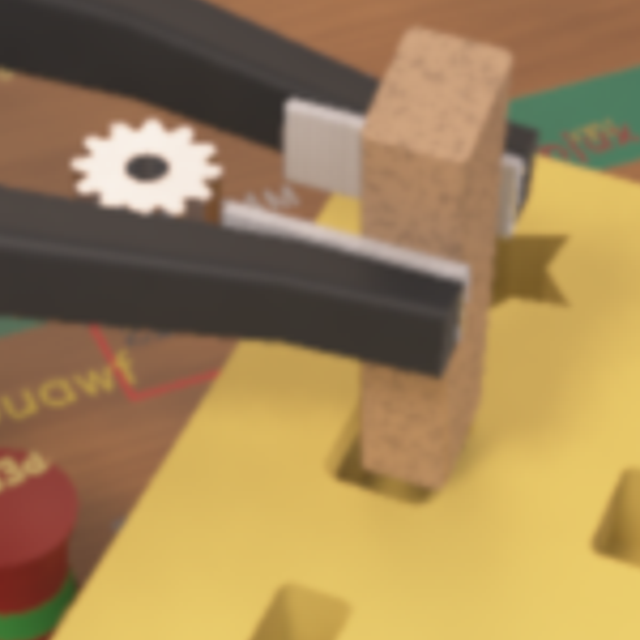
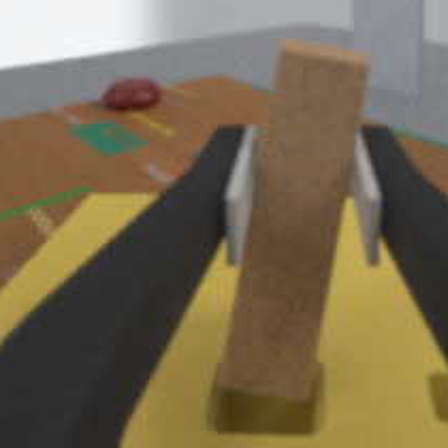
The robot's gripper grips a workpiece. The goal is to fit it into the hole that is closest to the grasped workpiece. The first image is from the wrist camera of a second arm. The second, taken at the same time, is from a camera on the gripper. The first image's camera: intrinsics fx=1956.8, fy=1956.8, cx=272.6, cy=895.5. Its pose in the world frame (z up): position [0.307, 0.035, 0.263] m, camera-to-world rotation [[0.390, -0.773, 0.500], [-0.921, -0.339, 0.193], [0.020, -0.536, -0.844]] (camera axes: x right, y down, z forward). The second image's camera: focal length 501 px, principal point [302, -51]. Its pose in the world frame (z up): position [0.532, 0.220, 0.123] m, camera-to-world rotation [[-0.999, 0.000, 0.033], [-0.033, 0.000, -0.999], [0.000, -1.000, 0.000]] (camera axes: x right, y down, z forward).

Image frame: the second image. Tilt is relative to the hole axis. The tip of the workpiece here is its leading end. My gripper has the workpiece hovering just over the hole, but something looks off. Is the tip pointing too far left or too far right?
Too far left.

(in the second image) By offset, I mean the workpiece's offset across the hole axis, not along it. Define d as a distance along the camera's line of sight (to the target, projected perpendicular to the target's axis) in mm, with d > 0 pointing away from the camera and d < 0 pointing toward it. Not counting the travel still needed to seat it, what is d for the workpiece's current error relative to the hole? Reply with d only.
3.3

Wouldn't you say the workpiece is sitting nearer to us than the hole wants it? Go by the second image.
No

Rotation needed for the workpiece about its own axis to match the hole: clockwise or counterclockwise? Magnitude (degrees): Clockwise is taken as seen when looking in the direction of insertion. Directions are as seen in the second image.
Clockwise, 2 deg

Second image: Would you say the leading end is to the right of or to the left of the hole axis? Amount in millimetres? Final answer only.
Left, 0.4 mm
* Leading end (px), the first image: [421, 431]
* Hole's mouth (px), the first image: [400, 441]
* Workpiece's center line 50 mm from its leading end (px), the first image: [430, 224]
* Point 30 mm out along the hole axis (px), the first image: [415, 302]
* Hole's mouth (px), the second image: [267, 391]
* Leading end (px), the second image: [265, 366]
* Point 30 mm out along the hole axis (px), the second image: [267, 260]
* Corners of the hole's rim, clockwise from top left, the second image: [226, 360], [316, 362], [315, 427], [211, 424]
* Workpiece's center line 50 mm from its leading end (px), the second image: [304, 156]
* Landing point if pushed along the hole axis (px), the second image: [265, 379]
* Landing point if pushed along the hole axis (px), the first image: [420, 444]

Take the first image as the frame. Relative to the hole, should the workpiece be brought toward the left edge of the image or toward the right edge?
It should be brought toward the left edge.

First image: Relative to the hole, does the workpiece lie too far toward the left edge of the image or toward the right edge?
It lies too far toward the right edge.
